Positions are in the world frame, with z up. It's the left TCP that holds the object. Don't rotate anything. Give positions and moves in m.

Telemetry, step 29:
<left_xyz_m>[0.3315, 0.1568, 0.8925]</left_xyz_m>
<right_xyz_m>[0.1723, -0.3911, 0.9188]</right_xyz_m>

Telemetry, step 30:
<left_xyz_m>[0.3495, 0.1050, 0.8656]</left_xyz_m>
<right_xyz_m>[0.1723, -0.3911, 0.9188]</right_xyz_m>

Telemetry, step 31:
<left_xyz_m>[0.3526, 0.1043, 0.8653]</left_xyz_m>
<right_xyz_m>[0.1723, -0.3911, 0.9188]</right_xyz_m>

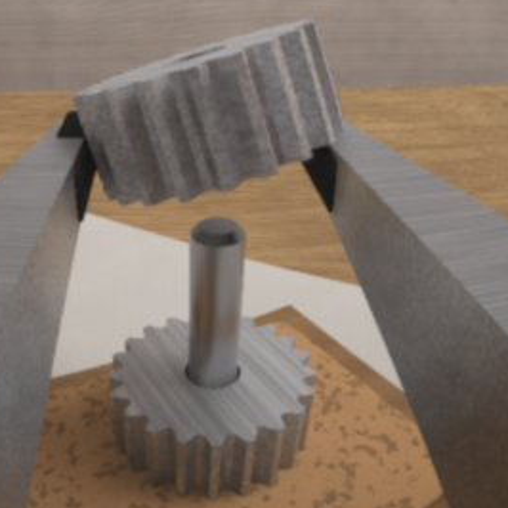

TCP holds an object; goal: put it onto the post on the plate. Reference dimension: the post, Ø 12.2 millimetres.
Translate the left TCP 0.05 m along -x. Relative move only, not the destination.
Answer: [-0.0500, 0.0000, 0.0000]
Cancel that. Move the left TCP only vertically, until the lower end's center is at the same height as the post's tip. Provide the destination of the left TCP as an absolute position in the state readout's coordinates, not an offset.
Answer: [0.3526, 0.1043, 0.8490]
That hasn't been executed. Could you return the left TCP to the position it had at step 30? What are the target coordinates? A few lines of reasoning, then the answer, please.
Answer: Now at [0.3526, 0.1043, 0.8653]
Move by [-0.0031, 0.0007, 0.0003]
x: 0.3526 - 0.0031 = 0.3495
y: 0.1043 + 0.0007 = 0.1050
z: 0.8653 + 0.0003 = 0.8656
So: [0.3495, 0.1050, 0.8656]
